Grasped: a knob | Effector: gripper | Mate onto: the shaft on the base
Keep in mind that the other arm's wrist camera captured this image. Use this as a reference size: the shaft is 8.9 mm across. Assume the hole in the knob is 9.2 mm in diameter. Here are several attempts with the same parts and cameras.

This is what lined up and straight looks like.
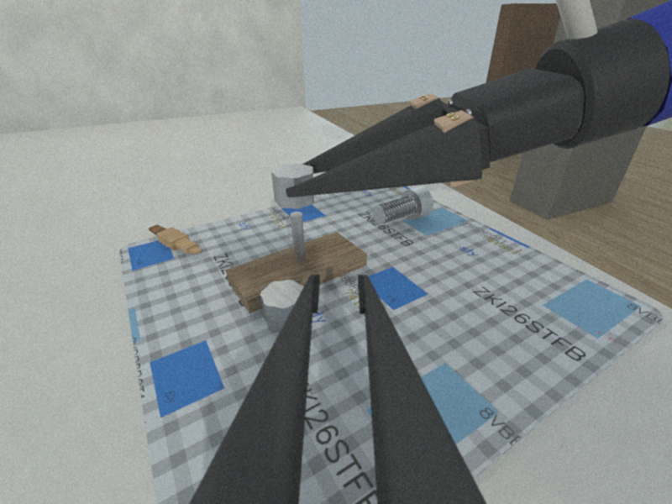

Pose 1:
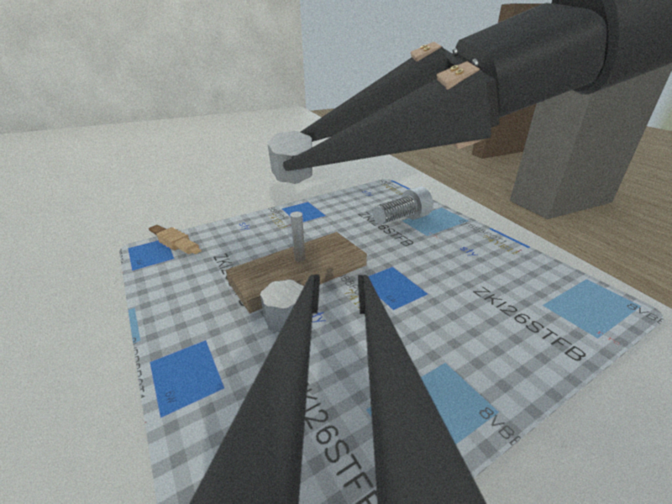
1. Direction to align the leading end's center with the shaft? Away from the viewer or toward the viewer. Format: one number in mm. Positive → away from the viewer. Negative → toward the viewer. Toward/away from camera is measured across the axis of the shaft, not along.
-3.8
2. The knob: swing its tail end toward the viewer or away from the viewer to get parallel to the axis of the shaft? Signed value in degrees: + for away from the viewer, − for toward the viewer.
17
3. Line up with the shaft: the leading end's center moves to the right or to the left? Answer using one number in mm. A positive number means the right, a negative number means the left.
-0.2
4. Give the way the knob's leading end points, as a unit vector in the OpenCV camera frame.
[-0.01, 0.65, 0.76]
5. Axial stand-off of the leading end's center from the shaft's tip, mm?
32.2 mm

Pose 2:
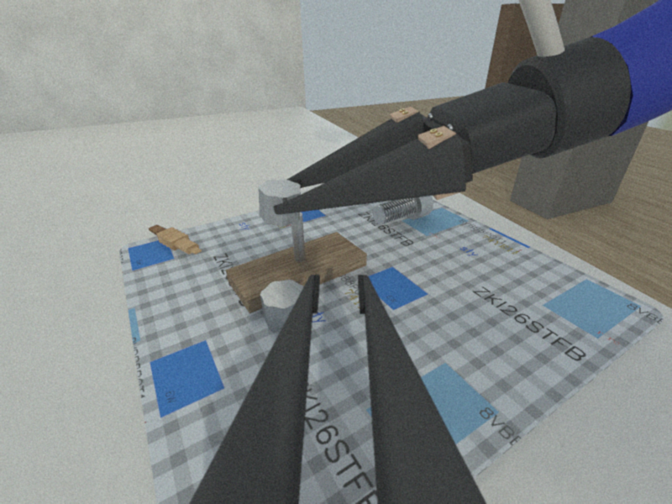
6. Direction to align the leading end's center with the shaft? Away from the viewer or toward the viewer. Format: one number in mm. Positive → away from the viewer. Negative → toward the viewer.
4.3
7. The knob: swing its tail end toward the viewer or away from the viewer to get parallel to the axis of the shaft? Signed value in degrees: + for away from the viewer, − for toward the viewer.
3
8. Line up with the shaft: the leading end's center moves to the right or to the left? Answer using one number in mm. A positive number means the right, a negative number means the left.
11.8
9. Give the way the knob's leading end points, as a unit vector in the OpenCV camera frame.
[-0.10, 0.81, 0.57]
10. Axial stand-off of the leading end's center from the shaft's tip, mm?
1.8 mm

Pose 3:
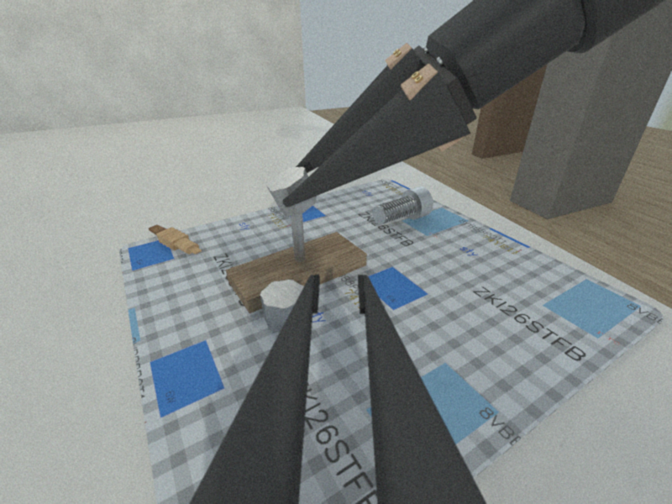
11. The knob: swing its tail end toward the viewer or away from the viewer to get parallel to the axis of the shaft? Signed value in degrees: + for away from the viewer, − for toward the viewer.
4
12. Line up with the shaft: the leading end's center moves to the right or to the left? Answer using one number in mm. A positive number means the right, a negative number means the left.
-2.8
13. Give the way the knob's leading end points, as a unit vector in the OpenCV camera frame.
[0.36, 0.72, 0.60]
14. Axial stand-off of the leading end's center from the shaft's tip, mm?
8.3 mm

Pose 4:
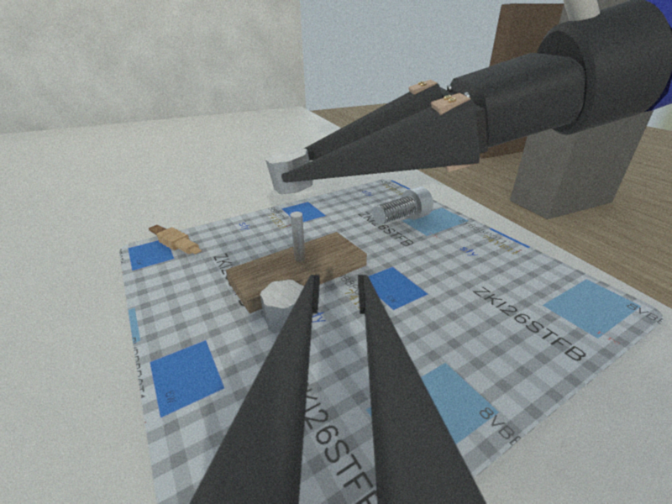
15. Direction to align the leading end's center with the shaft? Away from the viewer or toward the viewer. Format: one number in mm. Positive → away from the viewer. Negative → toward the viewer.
-3.4
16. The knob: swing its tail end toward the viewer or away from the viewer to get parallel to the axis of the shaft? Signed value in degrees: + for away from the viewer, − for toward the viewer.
-2
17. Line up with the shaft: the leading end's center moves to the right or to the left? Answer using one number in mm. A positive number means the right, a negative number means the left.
-0.4
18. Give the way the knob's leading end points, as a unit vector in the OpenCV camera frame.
[0.18, 0.83, 0.53]
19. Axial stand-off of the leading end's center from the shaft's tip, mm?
21.3 mm

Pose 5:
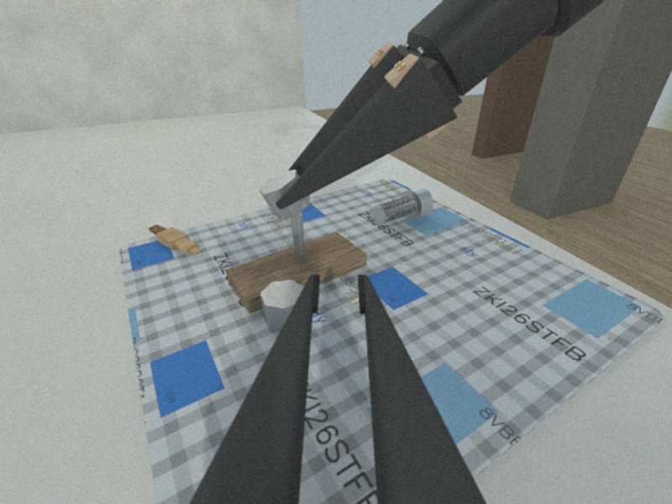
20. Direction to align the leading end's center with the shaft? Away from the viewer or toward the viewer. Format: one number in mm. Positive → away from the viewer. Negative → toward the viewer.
1.8
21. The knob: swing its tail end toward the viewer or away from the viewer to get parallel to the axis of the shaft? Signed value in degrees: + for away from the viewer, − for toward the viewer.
1
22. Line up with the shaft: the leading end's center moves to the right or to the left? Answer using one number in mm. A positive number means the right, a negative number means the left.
1.9
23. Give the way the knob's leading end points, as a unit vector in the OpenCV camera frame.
[0.41, 0.73, 0.55]
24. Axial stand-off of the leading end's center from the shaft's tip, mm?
6.8 mm

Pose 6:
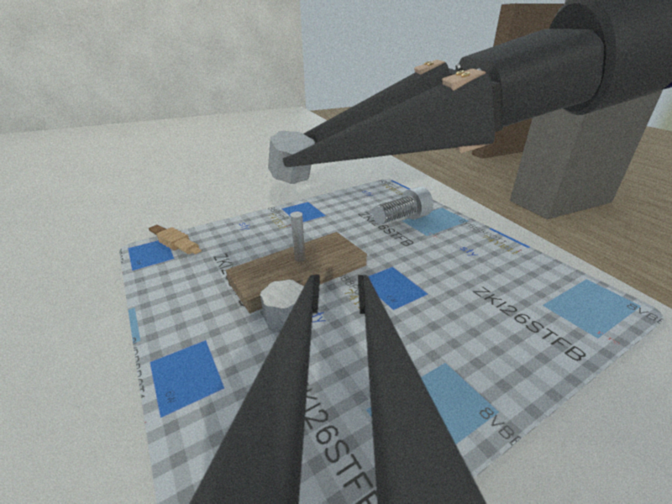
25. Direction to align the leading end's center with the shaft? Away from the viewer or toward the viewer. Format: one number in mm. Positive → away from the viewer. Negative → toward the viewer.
-1.1
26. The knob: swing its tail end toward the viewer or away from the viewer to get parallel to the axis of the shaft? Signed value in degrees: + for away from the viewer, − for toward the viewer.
16
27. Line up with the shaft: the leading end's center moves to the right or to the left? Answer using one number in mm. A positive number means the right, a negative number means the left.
2.2
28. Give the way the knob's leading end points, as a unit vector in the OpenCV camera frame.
[-0.20, 0.67, 0.72]
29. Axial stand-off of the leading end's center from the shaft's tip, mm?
33.2 mm

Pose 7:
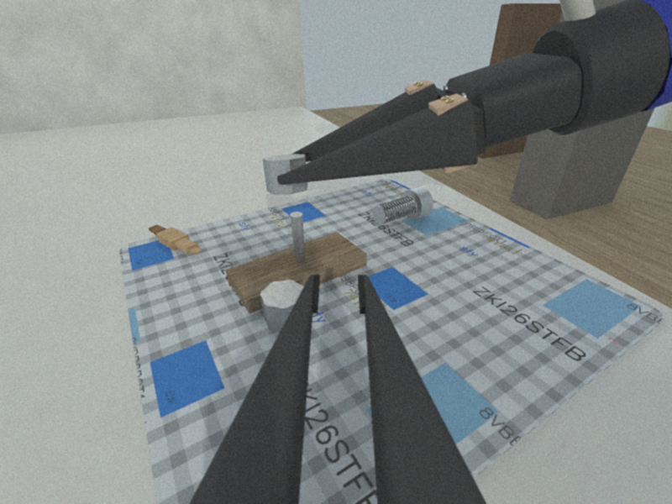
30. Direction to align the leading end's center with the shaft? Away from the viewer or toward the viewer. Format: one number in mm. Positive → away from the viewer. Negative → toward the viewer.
2.0
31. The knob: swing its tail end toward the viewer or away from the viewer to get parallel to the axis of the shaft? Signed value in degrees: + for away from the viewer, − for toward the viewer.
-10
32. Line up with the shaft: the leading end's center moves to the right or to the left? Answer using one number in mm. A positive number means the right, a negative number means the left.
4.4
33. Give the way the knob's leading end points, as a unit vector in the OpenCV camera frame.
[0.06, 0.92, 0.39]
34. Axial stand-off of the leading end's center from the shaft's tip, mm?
20.8 mm
